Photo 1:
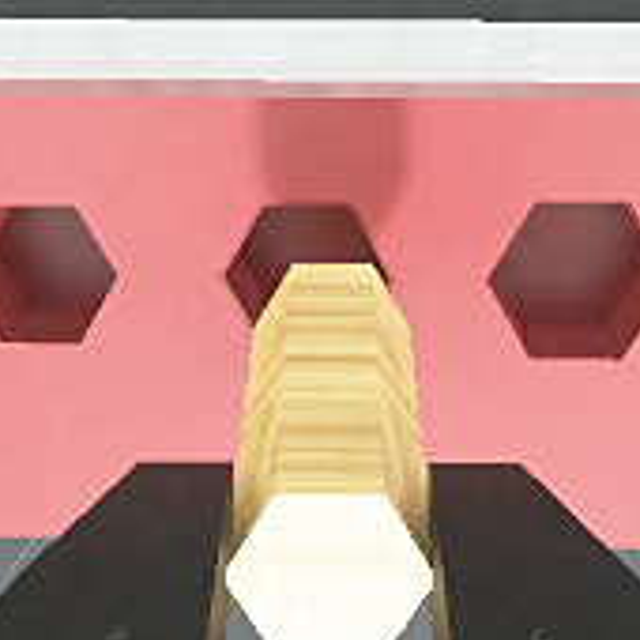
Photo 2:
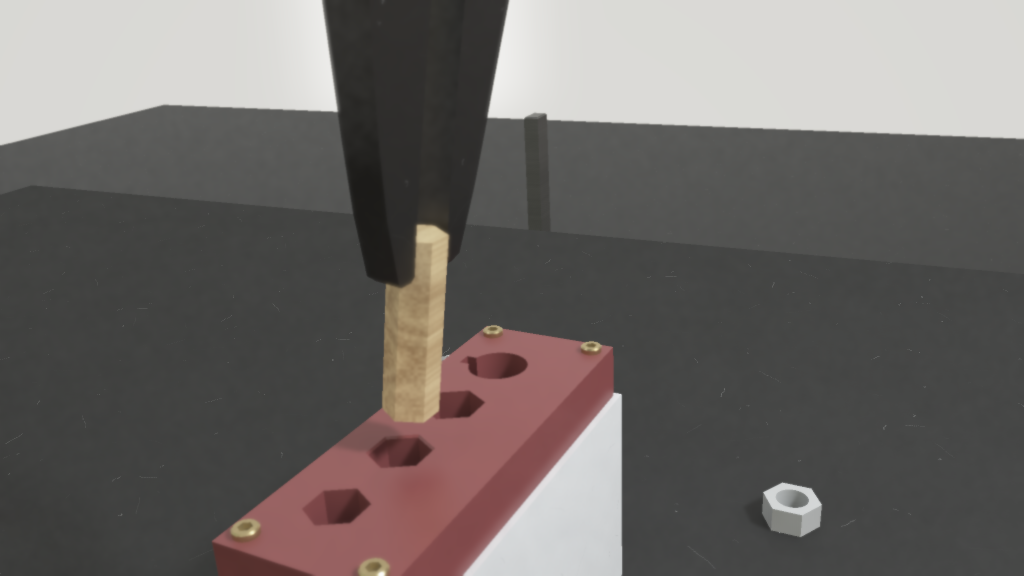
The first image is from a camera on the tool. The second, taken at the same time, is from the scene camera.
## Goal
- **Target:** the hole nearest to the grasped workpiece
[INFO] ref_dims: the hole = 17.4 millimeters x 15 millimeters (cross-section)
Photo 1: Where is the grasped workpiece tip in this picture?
(332, 327)

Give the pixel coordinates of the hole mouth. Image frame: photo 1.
(306, 278)

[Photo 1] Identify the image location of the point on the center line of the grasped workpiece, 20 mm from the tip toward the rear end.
(331, 409)

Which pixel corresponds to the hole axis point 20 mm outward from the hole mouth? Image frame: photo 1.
(294, 323)

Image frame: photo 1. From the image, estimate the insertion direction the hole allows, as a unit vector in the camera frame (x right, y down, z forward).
[0.05, -0.28, 0.96]

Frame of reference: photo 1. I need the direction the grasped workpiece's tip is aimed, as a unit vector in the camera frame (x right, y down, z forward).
[0.01, -0.40, 0.92]

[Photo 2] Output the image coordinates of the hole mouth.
(400, 450)

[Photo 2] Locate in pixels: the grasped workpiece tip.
(410, 409)

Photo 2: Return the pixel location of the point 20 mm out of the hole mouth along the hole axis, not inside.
(393, 384)

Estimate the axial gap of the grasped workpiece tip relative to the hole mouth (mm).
11.5 mm

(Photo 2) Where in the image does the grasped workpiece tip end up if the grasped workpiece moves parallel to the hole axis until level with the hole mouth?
(414, 446)

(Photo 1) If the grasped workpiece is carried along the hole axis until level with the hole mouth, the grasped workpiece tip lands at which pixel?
(336, 301)

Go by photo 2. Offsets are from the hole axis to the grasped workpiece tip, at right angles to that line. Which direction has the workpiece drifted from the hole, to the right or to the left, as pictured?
It has drifted to the right.

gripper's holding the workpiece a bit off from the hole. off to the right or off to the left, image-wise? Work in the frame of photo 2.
to the right

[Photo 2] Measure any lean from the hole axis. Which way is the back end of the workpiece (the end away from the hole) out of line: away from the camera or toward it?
Toward it

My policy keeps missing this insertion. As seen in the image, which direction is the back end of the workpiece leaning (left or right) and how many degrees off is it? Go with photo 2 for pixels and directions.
Right, 6.8 degrees

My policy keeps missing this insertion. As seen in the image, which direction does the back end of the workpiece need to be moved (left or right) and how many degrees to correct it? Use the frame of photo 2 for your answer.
Left, 6.8 degrees

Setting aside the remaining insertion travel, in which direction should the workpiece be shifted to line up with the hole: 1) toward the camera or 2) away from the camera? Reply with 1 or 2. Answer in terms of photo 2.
1

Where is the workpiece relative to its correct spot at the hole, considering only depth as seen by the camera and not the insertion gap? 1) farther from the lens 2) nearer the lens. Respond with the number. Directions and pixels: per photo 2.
1
